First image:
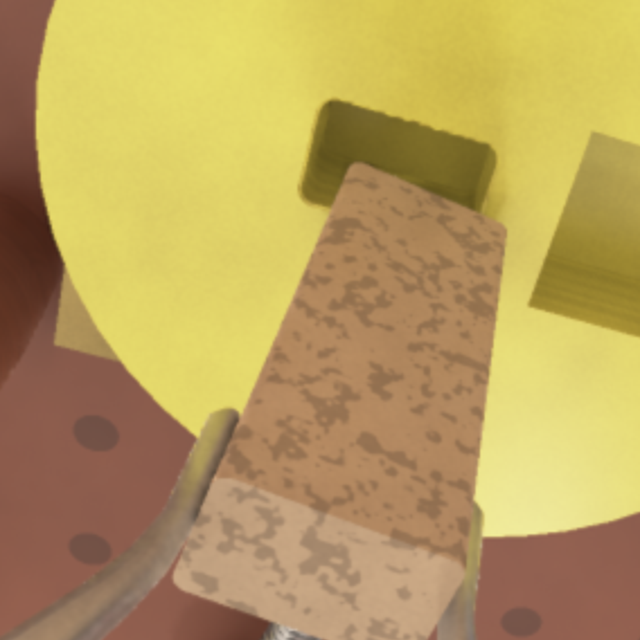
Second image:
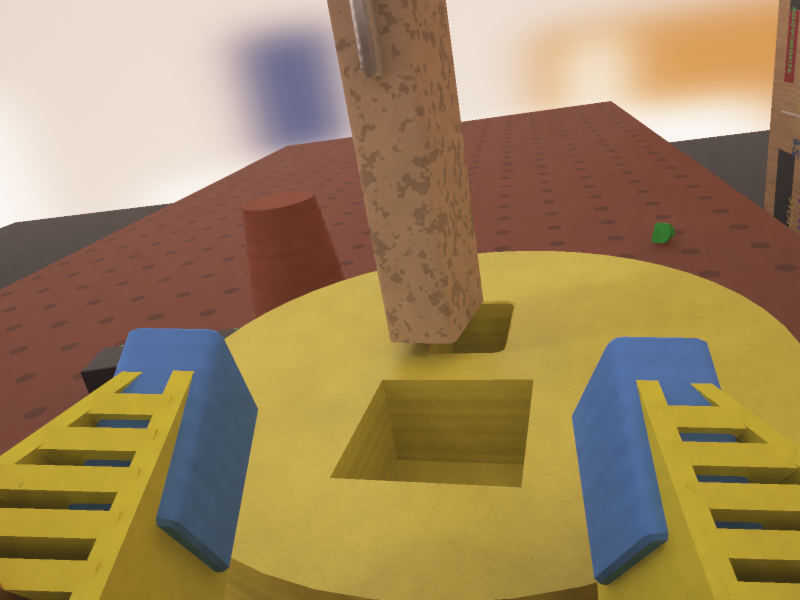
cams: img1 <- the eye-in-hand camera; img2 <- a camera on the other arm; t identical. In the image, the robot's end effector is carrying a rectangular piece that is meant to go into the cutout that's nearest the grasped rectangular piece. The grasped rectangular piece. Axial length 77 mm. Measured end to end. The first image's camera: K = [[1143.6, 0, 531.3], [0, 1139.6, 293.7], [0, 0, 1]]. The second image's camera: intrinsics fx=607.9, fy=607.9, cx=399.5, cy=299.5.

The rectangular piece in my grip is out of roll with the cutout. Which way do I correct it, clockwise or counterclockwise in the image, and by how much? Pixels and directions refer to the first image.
Counterclockwise, by 7°.
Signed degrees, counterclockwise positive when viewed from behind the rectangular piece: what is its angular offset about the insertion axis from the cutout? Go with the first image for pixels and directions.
-7
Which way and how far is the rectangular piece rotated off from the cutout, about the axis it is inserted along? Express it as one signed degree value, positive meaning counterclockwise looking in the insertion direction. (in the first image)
-7°
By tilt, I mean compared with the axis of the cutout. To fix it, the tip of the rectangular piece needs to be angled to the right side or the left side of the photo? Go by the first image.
It needs to be angled to the left side.
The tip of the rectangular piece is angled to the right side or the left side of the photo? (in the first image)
It is angled to the right side.
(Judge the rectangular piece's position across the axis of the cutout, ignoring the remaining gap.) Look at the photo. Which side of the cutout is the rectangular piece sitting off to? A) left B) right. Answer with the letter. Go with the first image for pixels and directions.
B
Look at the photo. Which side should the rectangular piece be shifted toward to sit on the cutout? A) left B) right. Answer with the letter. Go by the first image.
A
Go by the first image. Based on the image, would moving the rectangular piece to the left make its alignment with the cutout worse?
No
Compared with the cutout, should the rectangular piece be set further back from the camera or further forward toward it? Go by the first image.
Further forward
